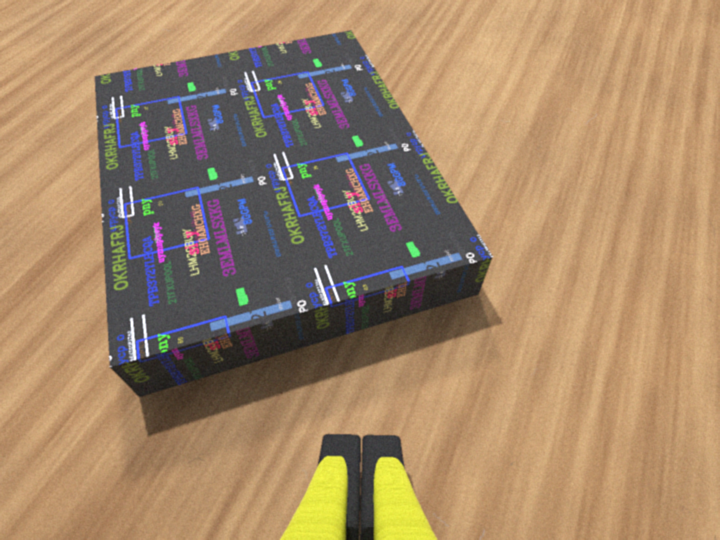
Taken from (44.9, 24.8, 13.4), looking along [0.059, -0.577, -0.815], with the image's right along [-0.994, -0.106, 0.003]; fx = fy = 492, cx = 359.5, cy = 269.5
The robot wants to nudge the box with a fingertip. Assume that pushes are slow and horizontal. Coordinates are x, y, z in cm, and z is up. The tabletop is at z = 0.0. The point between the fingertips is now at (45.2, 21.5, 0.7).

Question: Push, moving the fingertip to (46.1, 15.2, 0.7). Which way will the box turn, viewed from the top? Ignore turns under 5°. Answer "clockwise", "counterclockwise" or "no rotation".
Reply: counterclockwise

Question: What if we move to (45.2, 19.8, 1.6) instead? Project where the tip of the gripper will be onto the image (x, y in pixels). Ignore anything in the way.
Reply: (368, 379)

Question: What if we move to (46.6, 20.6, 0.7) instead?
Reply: (313, 413)

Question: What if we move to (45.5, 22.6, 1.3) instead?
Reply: (344, 496)
